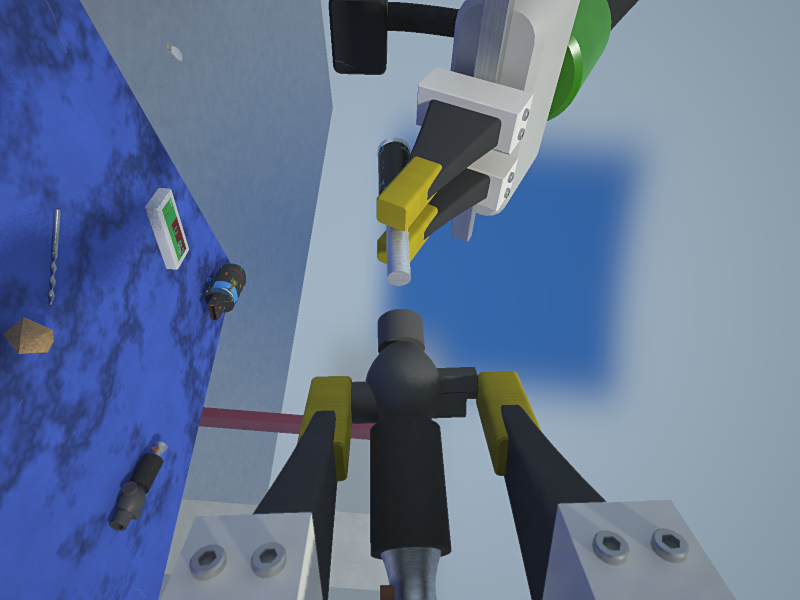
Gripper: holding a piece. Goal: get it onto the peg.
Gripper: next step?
It's lined up and straight, so push it straight on.
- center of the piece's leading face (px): [400, 321]
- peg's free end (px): [399, 278]
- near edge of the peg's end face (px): [398, 270]
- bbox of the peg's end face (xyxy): [387, 271, 410, 285]
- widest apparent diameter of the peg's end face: 23 px
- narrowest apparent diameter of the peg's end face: 15 px
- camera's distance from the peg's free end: 15.8 cm
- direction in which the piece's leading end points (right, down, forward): [-0.04, -0.80, 0.60]
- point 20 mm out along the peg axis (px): [401, 331]
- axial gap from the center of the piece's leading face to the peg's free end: 0.0163 m
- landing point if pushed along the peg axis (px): [398, 278]
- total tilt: 0°
